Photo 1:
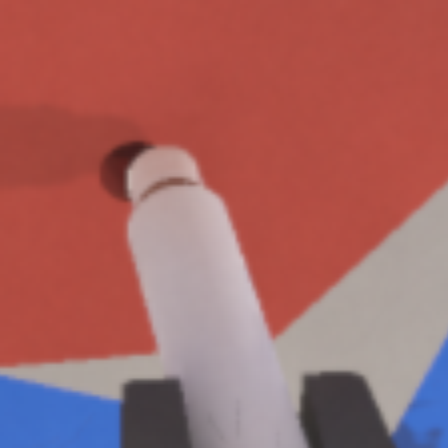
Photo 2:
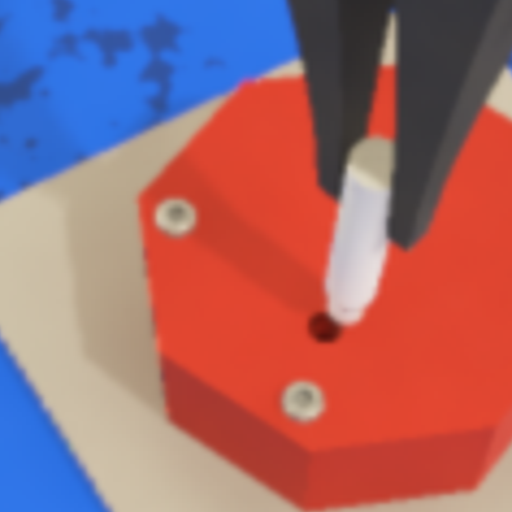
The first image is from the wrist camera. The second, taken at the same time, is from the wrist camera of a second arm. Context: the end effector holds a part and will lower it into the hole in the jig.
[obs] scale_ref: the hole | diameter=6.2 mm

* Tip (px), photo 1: [161, 174]
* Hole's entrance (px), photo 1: [135, 172]
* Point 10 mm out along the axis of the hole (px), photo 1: [144, 242]
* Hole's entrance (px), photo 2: [325, 327]
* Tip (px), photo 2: [345, 307]
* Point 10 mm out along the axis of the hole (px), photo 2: [328, 291]
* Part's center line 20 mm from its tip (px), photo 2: [360, 240]
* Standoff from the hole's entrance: 4.3 mm
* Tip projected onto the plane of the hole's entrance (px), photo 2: [343, 323]
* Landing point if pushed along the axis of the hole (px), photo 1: [157, 145]
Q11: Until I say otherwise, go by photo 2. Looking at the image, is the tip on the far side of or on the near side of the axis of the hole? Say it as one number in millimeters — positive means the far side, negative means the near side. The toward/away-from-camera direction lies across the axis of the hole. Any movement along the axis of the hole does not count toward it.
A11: 1.2
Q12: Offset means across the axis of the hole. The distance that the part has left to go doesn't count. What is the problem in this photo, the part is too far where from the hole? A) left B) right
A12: B
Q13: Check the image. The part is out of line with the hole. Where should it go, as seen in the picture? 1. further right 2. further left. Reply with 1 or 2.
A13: 2
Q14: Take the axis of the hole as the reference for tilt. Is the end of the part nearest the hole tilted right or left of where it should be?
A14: left
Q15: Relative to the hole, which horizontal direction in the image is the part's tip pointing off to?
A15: Left
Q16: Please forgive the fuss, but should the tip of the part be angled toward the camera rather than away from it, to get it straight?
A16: Yes
